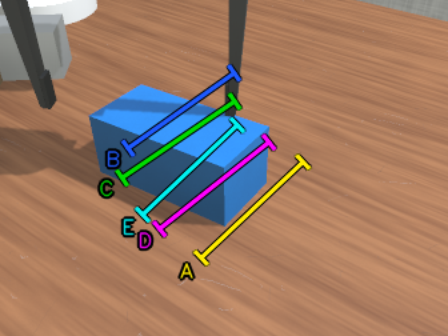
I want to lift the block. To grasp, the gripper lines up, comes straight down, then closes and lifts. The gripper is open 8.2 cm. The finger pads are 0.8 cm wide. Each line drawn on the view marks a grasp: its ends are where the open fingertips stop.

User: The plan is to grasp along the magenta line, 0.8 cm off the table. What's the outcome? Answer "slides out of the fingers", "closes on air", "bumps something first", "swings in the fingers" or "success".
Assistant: success
